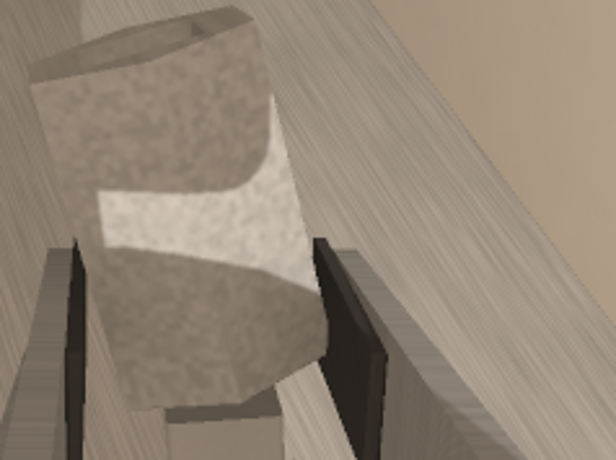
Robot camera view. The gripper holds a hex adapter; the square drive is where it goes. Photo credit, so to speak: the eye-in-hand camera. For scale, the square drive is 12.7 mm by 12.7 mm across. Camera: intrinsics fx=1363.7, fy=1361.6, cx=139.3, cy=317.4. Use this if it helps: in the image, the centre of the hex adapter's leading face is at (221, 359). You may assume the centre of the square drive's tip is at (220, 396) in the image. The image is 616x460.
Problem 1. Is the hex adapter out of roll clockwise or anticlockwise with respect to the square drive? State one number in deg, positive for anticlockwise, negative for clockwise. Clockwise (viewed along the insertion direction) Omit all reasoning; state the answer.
5
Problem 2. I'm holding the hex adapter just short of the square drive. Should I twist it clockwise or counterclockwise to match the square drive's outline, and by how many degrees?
Clockwise, 5 degrees.
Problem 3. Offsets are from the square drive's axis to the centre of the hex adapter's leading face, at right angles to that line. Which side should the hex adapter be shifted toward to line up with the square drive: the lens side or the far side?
the lens side
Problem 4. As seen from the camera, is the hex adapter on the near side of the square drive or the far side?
far
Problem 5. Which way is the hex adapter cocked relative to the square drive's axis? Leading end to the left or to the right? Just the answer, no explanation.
right
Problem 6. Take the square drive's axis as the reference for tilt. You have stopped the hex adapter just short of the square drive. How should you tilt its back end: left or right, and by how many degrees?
Right, 11°
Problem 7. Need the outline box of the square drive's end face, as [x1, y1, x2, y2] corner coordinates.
[161, 370, 284, 424]
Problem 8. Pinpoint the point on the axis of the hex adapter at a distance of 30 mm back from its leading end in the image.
(152, 103)
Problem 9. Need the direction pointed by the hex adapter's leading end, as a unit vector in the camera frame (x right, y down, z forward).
[0.26, 0.90, 0.34]
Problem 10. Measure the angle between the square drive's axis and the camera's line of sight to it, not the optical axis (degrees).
66°
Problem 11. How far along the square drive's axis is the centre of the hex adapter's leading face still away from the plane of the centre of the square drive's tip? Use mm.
3.8 mm
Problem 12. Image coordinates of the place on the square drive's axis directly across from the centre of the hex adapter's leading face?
(218, 365)
